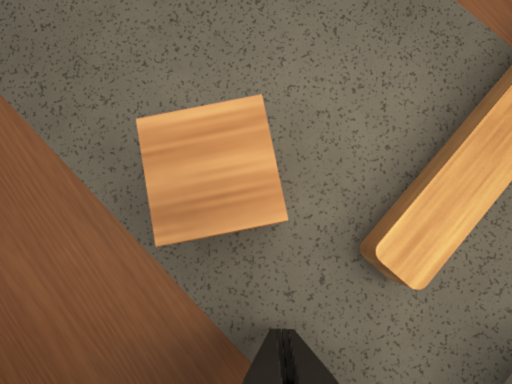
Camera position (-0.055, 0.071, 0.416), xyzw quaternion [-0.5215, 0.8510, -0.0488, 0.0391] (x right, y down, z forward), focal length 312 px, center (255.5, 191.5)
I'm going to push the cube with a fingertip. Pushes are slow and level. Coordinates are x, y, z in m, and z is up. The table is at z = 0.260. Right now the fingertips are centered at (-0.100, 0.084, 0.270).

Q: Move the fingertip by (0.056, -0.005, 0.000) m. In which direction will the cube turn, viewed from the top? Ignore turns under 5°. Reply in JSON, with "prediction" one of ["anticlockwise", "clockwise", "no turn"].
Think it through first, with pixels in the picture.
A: The push goes from (281, 334) to (235, 217).
In the picture, it goes mostly up.
The center of mass is at (219, 179). Projected to the push's height, it's at (222, 183).
The push's line passes through the center of mass.
Pushing up, through the center of mass, slides it with almost no turn.
Answer: {"prediction": "no turn"}

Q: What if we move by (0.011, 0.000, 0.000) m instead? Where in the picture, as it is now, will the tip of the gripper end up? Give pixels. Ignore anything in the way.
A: (270, 311)

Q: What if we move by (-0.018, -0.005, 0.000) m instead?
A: (310, 366)
